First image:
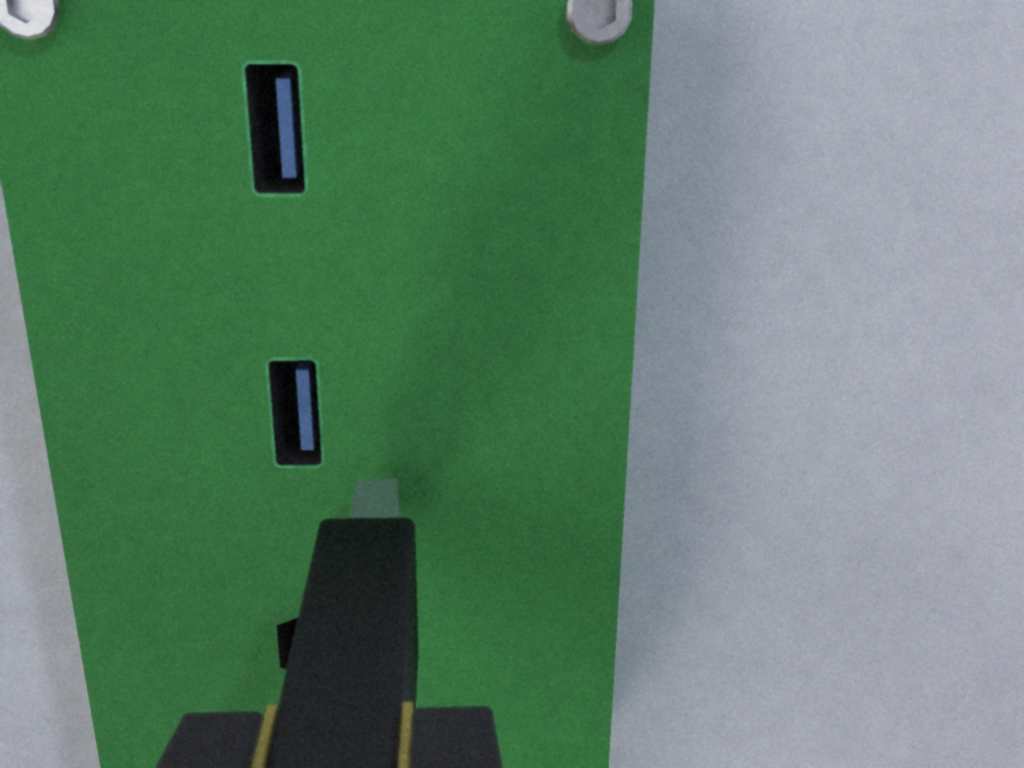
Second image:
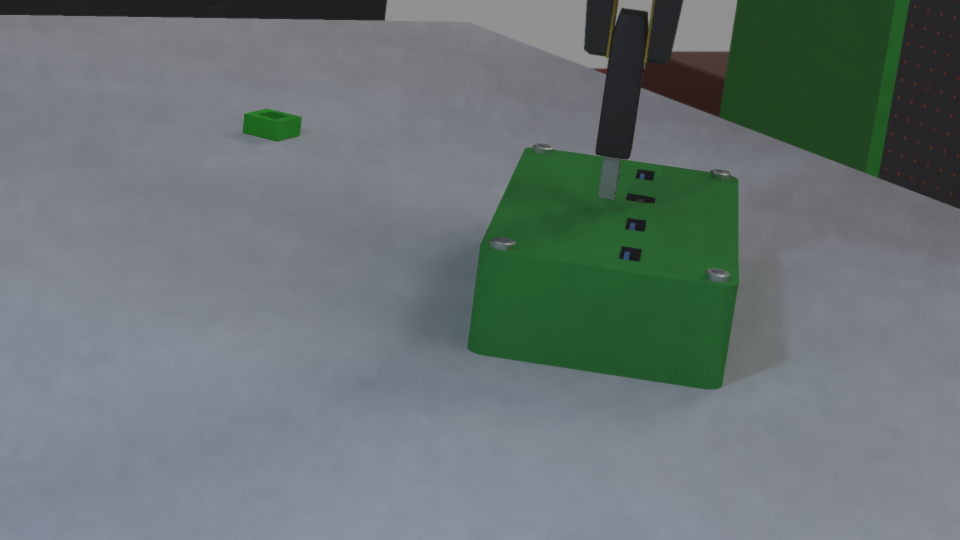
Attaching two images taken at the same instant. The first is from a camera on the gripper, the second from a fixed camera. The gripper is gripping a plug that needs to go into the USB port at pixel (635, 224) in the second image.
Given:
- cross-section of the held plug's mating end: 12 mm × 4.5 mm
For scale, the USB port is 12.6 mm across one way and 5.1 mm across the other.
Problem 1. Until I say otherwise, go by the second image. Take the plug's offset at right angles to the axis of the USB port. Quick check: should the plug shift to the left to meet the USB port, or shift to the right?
It should shift to the right.
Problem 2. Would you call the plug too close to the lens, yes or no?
No
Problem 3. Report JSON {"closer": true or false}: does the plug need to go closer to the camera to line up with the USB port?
{"closer": true}
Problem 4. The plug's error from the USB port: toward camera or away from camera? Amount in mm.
Away from camera, 12.0 mm.
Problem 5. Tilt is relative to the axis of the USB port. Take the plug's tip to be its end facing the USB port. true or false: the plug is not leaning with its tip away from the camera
true
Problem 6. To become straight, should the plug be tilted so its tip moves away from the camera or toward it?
It should be tilted so its tip moves away from the camera.
